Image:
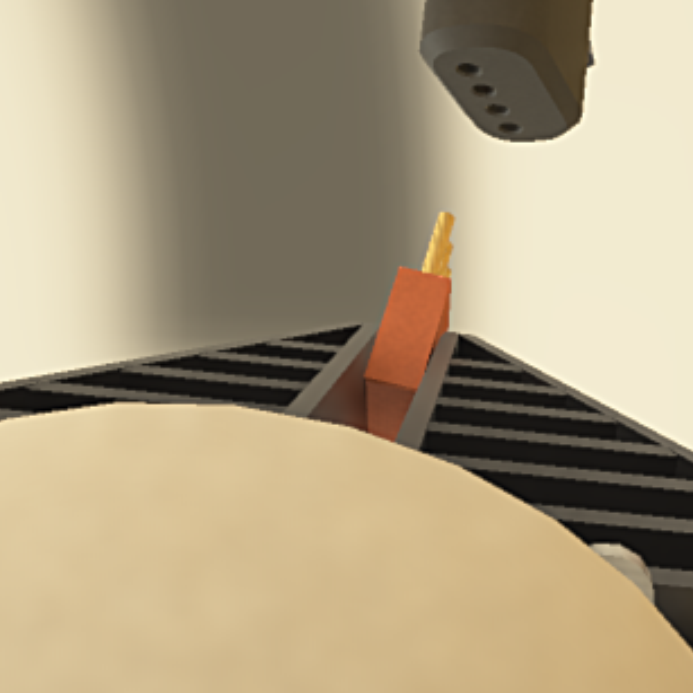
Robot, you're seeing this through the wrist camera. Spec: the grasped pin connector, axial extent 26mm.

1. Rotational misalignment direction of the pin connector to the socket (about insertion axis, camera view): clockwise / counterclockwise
clockwise

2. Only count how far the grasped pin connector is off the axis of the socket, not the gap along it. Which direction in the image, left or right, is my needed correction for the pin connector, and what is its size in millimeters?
Right, 3.6 mm

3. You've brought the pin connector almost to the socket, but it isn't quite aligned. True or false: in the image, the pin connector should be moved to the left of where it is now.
False

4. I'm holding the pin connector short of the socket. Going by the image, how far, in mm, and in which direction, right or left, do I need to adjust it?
3.6 mm, right

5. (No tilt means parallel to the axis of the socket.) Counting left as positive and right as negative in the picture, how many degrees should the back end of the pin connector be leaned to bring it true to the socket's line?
-8°

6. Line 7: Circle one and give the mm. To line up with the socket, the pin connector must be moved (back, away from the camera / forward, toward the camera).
Forward, toward the camera, 1.8 mm

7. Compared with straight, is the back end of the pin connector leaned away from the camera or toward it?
Toward the camera

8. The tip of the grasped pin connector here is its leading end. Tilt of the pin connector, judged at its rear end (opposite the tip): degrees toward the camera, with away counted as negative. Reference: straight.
19°

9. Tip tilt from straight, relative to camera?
19° away from the camera.
